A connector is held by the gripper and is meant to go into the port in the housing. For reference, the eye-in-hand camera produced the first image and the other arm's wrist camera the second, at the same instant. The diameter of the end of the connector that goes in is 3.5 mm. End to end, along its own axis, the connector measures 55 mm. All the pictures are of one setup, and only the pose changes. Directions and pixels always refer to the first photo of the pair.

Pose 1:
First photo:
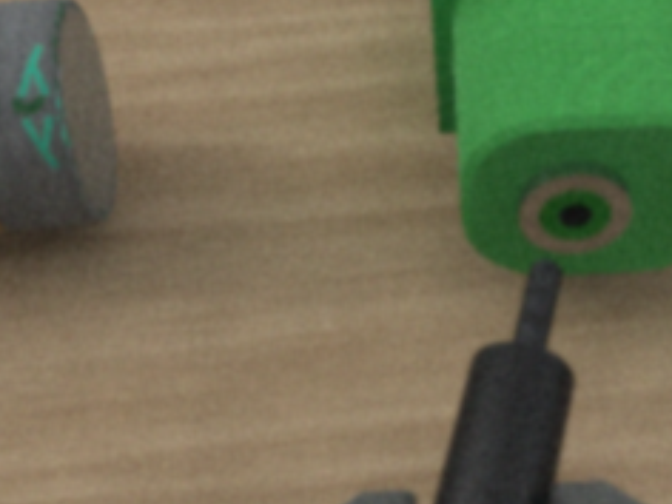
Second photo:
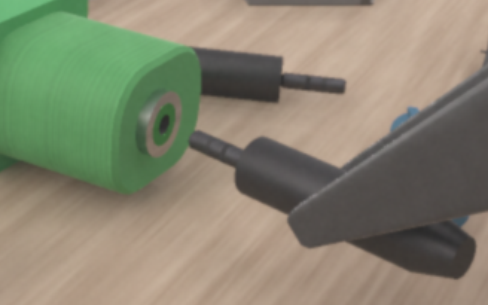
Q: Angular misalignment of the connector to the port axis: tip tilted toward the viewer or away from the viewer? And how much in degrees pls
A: away, 2 degrees
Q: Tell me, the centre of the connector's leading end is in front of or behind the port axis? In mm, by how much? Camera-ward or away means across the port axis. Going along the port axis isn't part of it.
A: in front, 1.2 mm
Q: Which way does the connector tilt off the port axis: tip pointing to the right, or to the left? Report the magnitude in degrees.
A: right, 14 degrees

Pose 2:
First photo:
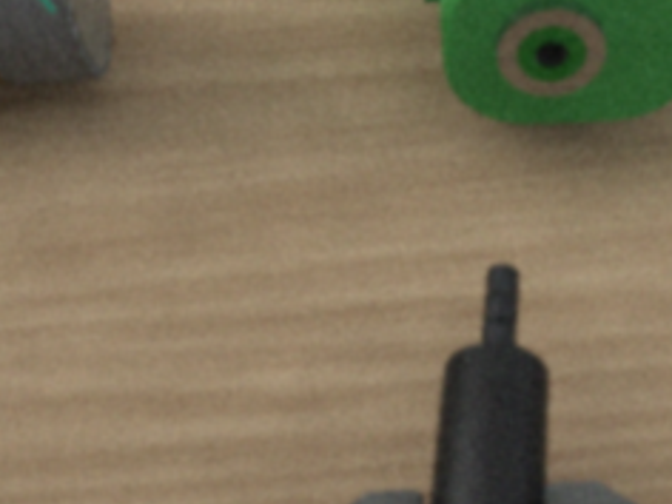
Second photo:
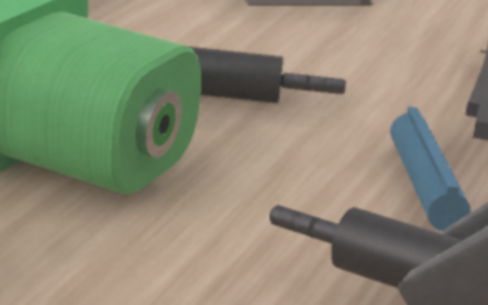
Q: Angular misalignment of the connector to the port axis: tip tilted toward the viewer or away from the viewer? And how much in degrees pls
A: away, 4 degrees
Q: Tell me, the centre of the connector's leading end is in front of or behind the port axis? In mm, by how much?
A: behind, 6.2 mm
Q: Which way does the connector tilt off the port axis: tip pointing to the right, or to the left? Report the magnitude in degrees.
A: right, 5 degrees
